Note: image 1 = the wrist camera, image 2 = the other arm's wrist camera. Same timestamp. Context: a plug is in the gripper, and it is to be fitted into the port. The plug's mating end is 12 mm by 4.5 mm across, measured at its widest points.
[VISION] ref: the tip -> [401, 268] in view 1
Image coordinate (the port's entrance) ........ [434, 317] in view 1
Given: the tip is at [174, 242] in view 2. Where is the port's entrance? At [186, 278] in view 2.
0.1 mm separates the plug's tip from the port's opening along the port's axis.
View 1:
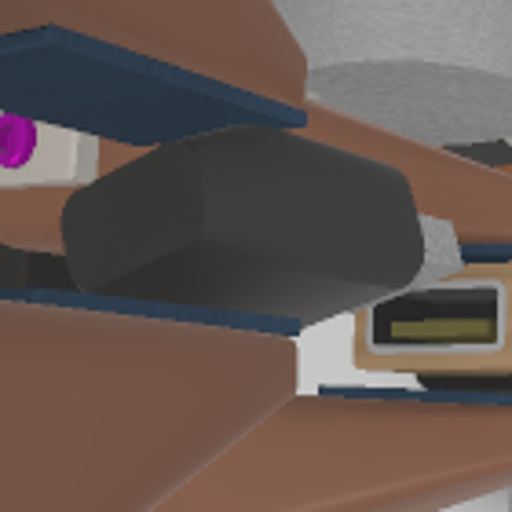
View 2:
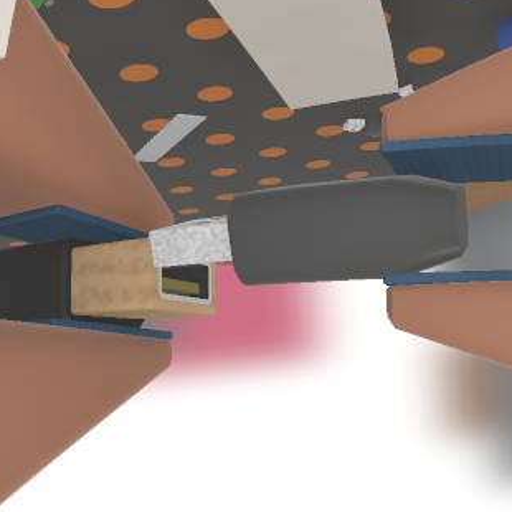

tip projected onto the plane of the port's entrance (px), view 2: [173, 242]
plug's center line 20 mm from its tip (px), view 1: [269, 243]

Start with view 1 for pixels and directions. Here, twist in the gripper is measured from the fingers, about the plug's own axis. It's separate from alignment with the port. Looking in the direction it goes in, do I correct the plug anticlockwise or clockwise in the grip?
clockwise

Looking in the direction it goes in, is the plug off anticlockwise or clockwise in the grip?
anticlockwise
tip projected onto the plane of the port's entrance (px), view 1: [402, 268]
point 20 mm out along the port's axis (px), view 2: [331, 268]

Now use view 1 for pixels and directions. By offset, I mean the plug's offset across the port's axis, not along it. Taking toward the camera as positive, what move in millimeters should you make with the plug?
4.0 mm

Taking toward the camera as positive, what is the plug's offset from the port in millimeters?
-4.0 mm
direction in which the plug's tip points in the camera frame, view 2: [-0.94, 0.00, 0.33]

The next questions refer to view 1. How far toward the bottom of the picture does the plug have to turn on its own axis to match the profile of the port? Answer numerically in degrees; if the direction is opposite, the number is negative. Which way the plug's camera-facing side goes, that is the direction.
17.3
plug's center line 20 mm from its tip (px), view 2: [323, 228]
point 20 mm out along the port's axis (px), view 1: [305, 298]

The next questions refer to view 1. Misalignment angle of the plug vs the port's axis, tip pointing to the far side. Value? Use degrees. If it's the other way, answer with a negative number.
0.0
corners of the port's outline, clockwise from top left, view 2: [161, 254], [208, 266], [208, 299], [161, 293]
